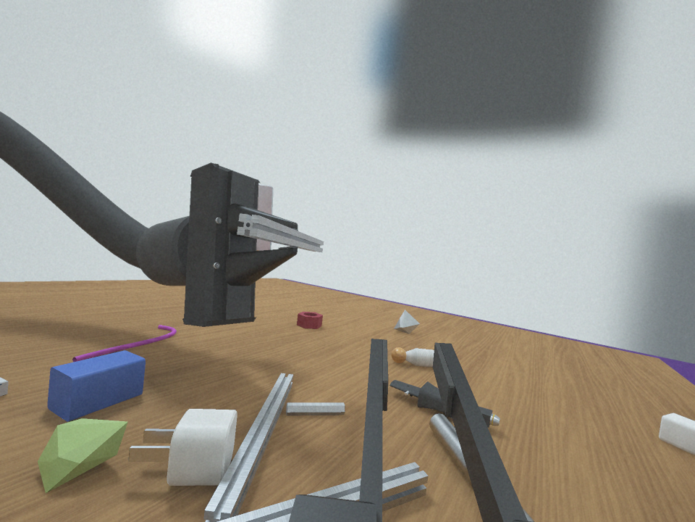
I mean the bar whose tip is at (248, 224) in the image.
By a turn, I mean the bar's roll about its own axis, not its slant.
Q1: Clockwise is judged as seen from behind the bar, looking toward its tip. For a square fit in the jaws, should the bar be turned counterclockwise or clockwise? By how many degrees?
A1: clockwise, 7°
